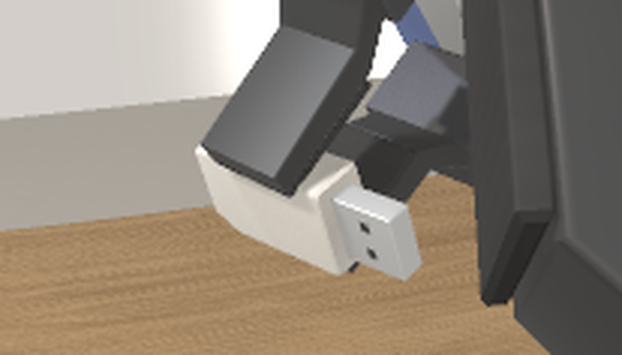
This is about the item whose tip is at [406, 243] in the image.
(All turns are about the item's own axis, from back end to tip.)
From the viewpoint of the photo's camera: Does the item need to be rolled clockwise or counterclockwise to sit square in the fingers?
counterclockwise
